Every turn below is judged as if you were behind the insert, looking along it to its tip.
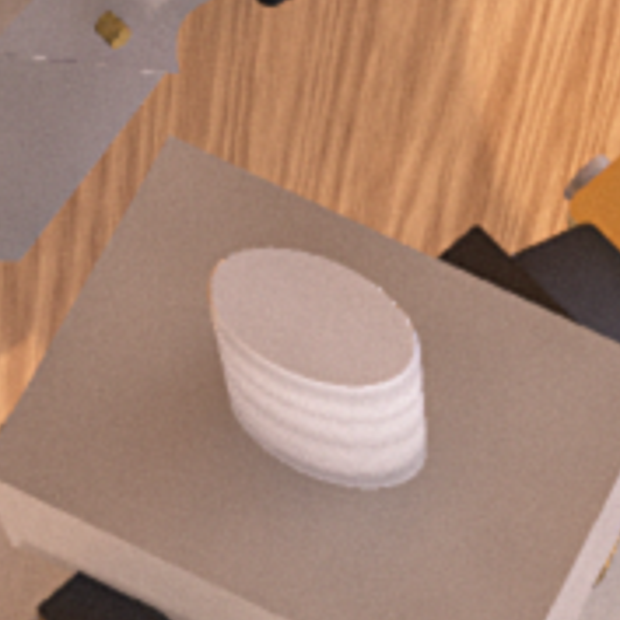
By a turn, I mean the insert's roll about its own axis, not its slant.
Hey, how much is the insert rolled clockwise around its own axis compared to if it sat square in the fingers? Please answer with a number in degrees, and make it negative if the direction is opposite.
20
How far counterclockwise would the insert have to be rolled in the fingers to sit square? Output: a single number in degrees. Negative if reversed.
20
